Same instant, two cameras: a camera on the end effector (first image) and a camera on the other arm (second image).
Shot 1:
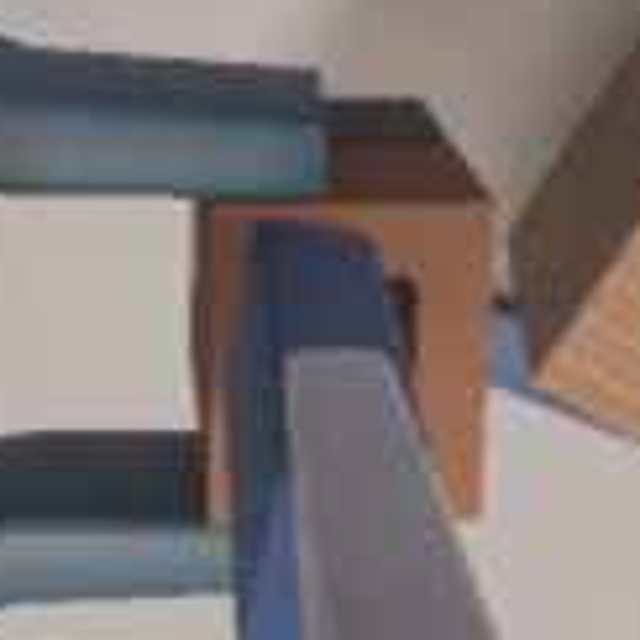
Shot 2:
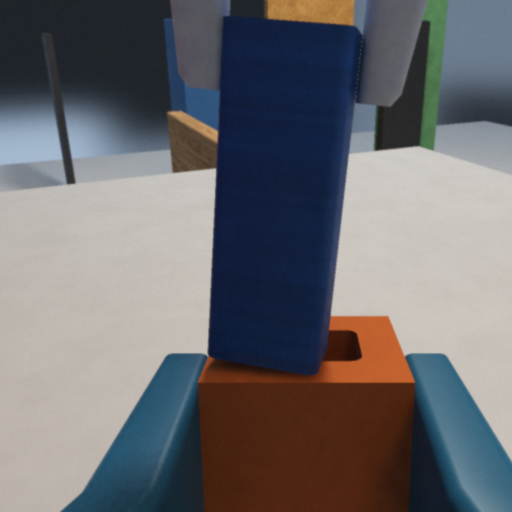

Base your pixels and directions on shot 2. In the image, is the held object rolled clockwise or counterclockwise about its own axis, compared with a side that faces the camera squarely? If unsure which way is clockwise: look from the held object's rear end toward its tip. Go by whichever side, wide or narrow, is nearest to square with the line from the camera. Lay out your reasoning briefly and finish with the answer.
Across its tip, its midline runs from [217, 340] to [323, 358]
Square to the camera, that would run from [214, 345] to [323, 352]
So it's rolled about 12° clockwise
=> Clockwise

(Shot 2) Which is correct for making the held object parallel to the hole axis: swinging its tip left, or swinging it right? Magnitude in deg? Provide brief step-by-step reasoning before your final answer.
Tip at [269, 349]
30 mm back along its center line: [286, 144]
If it were straight, that would be at [265, 142]
The difference has a component of 20.5 px right
At about 7.5 px/mm, that's 20.5 / 7.5 = 2.7 mm
Its rear end leans asin(2.7 / 30) = 5° that way, so its tip points left
=> 5° right

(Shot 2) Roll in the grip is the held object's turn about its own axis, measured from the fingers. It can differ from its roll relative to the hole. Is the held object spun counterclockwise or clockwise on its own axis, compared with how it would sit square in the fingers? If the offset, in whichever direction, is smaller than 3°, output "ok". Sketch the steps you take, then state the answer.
Across its tip, its midline runs from [217, 340] to [323, 358]
Square in the fingers, that would run from [214, 344] to [323, 353]
So it's rolled about 11° clockwise
=> Clockwise

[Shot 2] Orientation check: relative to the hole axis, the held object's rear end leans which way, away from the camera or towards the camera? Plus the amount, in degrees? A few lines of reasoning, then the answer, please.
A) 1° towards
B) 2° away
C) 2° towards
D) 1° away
If it were straight, the held object would be seen about 65° from end-on
It's seen about 63° from end-on
Its rear end leans 65 - 63 = 2° towards the camera, so its tip points away from the camera
=> C

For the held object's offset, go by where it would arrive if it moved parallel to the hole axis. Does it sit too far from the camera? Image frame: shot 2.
No.

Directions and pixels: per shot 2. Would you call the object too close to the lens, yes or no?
Yes

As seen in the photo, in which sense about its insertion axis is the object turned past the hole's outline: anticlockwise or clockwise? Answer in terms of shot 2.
clockwise

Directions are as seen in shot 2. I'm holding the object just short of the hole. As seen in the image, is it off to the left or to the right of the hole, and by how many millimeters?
To the left, 5.6 mm

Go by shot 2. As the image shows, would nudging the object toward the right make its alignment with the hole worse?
No
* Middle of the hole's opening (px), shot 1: [350, 368]
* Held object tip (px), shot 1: [299, 314]
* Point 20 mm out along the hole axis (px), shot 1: [381, 457]
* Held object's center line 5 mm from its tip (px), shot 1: [302, 338]
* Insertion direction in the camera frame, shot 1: [-0.03, -0.31, 0.95]
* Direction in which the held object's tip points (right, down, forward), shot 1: [0.00, -0.39, 0.92]
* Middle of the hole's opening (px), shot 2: [306, 344]
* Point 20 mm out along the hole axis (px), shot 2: [306, 219]
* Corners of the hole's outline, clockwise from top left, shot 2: [256, 330], [356, 330], [363, 361], [249, 361]
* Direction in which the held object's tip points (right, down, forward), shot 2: [-0.09, 0.96, 0.27]
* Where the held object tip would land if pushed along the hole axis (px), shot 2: [269, 357]
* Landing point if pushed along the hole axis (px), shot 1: [297, 309]
